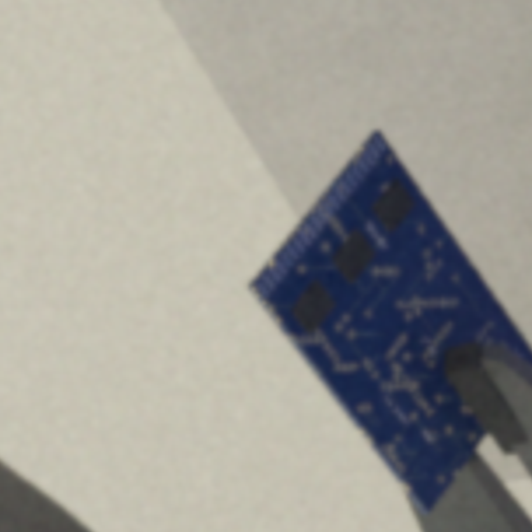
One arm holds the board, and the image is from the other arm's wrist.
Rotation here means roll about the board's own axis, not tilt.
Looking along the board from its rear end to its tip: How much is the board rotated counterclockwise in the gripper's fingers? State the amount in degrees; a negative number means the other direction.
30.1
